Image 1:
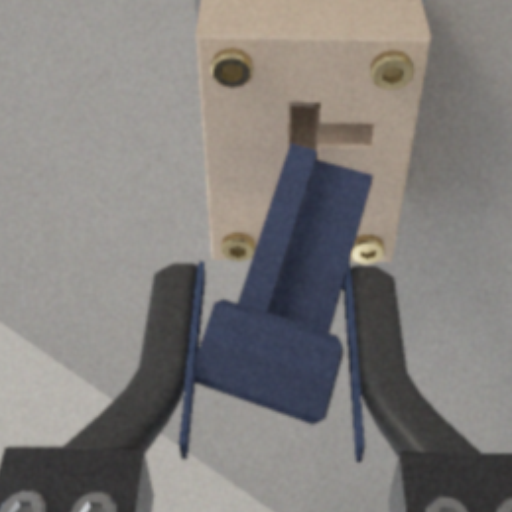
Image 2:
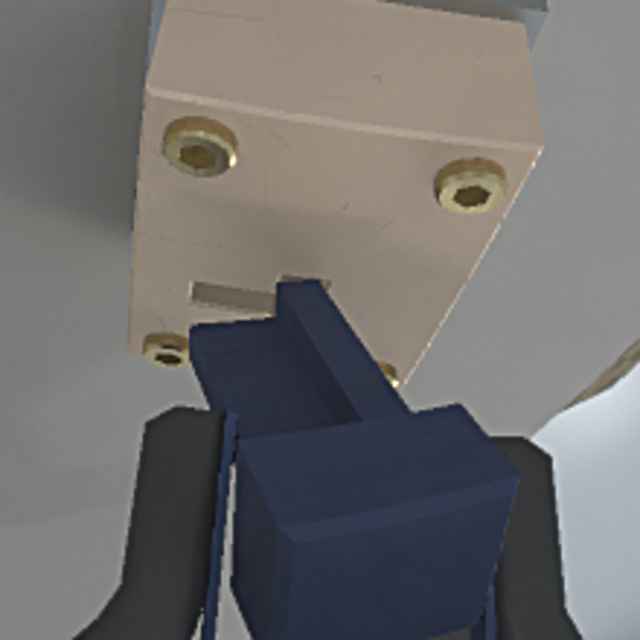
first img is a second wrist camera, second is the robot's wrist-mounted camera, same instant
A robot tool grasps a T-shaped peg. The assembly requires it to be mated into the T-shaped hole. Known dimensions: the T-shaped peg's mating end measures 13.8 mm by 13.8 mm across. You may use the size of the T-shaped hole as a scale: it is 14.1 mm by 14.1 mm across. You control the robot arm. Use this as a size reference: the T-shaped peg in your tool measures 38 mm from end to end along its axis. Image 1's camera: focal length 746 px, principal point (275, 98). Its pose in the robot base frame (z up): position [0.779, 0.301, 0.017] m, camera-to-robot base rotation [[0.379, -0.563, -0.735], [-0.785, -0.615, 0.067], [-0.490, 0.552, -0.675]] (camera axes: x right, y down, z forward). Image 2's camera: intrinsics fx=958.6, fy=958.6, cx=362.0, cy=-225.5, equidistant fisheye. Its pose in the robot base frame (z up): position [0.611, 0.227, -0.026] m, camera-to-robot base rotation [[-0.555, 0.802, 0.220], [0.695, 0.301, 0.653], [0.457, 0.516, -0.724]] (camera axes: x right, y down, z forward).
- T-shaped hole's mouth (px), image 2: (254, 303)
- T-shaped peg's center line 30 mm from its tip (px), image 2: (355, 523)
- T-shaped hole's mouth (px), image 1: (331, 135)
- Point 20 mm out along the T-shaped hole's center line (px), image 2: (238, 463)
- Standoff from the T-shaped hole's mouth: 5 mm
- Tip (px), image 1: (332, 167)
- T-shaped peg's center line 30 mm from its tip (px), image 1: (277, 348)
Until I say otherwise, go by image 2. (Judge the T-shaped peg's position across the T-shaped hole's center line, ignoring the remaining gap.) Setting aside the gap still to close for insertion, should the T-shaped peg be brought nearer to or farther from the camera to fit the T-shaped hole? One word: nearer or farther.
farther
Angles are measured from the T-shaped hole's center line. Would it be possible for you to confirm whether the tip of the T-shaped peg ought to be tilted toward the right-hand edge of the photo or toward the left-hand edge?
It ought to be tilted toward the right-hand edge.
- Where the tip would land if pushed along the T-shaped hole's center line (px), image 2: (256, 294)
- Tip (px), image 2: (252, 335)
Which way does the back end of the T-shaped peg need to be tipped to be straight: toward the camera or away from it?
The back end needs to be tipped away from the camera.
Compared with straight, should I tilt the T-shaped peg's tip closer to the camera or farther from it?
Closer to the camera.
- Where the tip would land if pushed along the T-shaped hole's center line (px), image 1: (330, 145)
